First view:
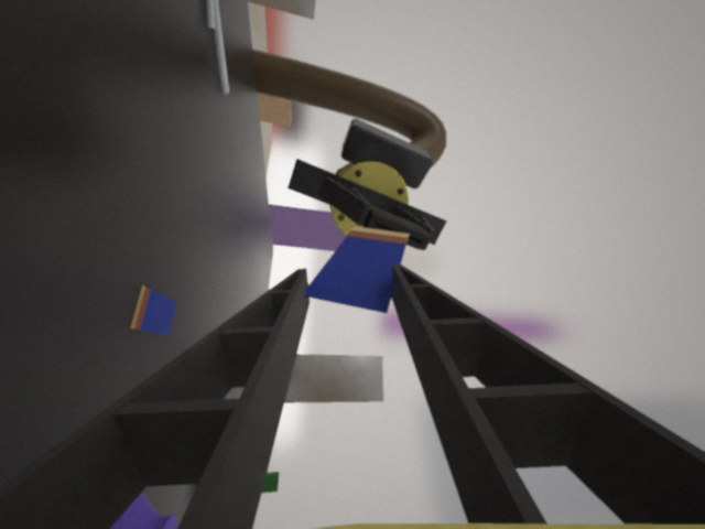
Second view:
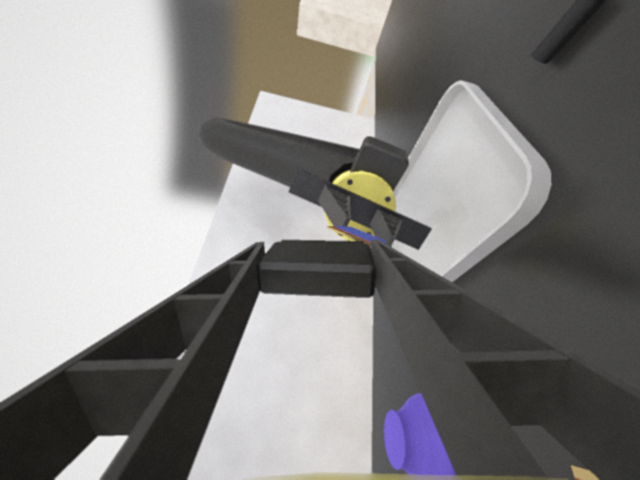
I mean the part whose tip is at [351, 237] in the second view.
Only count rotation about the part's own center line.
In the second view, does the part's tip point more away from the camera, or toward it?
toward
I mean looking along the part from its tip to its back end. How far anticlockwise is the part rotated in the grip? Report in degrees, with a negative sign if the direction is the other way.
+3.0
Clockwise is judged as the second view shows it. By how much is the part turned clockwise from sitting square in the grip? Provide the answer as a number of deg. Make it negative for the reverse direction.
-3.0
